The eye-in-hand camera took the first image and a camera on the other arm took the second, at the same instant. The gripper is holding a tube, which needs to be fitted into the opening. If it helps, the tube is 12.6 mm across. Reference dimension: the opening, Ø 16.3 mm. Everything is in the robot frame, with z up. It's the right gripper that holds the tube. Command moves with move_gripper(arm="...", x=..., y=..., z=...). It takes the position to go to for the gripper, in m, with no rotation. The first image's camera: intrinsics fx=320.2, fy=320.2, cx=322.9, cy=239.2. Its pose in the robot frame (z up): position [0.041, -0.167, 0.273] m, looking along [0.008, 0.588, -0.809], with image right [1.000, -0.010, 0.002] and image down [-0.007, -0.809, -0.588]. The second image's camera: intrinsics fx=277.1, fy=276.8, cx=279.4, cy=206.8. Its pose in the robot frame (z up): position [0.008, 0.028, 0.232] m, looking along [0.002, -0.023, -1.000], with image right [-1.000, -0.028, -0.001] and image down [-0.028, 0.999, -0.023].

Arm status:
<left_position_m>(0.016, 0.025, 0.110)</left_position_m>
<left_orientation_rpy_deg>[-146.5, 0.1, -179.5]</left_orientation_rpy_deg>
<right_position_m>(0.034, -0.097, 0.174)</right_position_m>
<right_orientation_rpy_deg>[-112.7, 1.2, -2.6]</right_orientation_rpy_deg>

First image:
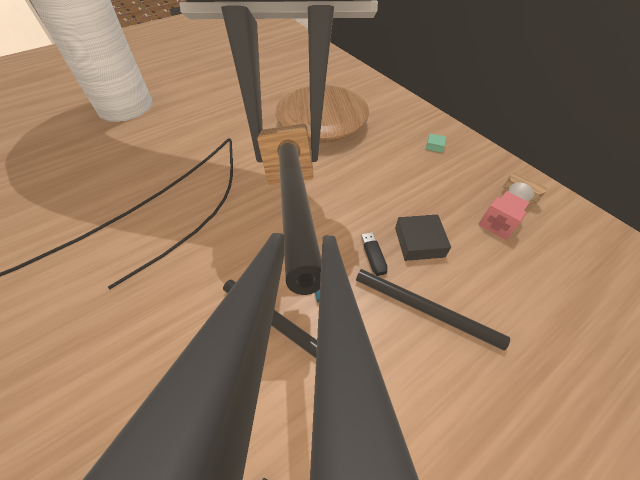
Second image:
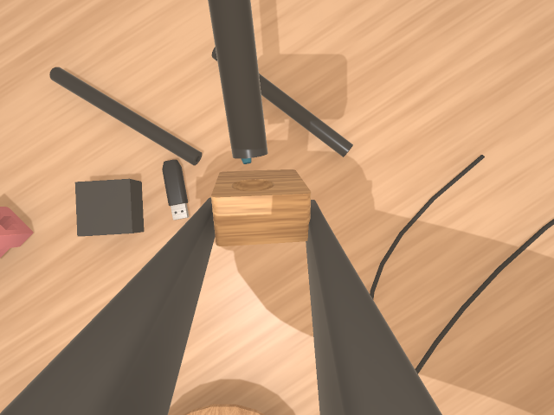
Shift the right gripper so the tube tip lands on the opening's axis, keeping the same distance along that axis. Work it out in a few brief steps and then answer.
Now at (0.034, -0.097, 0.174)
Move by (0.000, -0.001, -0.003)
x: 0.034 + 0.000 = 0.034
y: -0.097 - 0.001 = -0.098
z: 0.174 - 0.003 = 0.171
Final answer: move_gripper(arm="right", x=0.034, y=-0.098, z=0.171)
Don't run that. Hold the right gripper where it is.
move_gripper(arm="right", x=0.034, y=-0.097, z=0.174)
